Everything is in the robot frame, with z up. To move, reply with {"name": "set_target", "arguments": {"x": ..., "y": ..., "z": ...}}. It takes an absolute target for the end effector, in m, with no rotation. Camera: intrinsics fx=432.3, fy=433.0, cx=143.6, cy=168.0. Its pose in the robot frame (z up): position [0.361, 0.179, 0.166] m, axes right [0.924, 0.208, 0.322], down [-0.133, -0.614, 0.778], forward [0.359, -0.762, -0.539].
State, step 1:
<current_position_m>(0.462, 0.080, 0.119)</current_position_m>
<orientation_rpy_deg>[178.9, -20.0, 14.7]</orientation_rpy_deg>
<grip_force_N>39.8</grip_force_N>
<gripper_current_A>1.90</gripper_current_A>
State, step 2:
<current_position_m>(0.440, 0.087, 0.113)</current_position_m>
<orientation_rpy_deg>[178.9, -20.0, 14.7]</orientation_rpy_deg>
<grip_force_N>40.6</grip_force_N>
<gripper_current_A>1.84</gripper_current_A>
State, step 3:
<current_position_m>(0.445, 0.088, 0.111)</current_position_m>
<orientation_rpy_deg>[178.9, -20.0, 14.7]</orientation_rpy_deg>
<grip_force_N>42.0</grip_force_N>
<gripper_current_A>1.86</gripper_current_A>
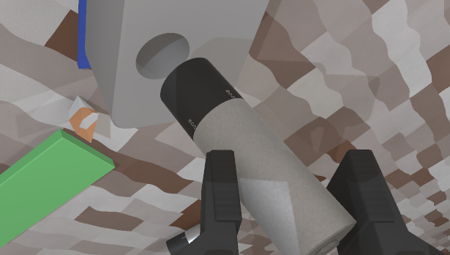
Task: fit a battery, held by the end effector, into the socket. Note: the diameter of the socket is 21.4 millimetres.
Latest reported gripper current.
1.86 A
